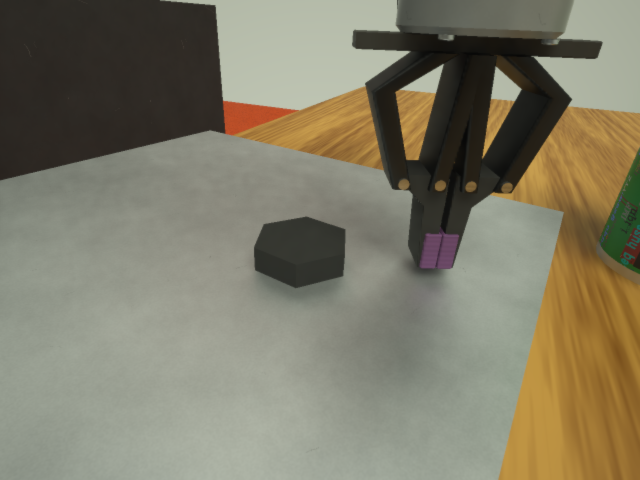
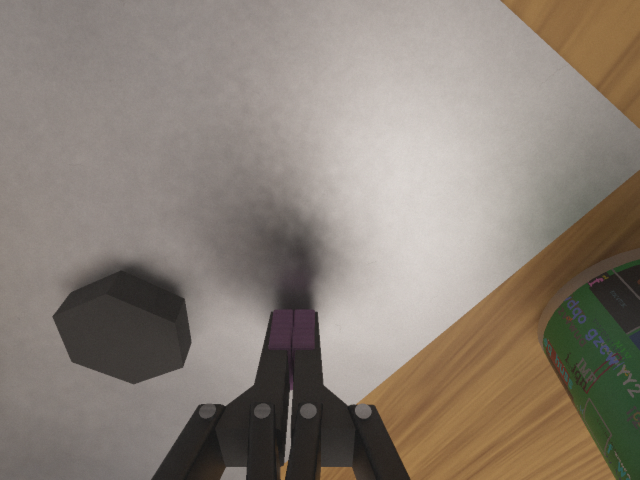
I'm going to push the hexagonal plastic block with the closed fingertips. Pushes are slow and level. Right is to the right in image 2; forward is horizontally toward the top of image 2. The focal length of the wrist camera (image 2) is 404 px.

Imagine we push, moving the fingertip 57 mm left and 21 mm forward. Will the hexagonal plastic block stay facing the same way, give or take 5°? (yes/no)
no

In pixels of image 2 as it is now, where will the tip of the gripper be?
(130, 288)

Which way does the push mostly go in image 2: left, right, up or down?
left

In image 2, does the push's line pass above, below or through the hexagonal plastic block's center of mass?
Above it
